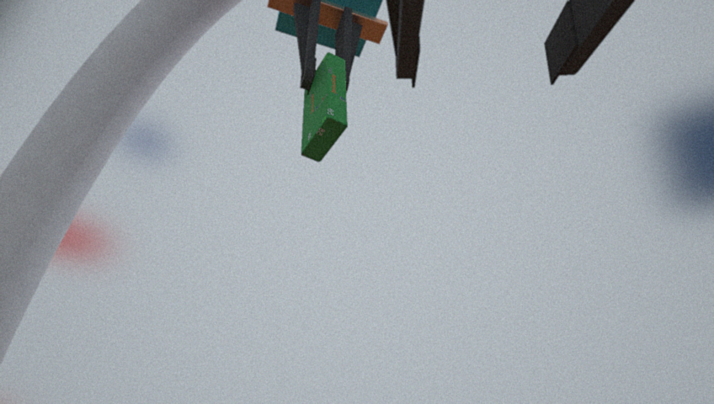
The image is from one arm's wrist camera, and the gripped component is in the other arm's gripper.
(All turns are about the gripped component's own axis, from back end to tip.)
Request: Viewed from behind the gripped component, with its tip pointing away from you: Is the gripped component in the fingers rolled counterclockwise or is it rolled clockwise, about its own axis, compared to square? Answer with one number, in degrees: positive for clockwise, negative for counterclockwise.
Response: -12

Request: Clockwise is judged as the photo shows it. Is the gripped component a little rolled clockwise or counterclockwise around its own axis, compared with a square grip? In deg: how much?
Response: clockwise, 12°
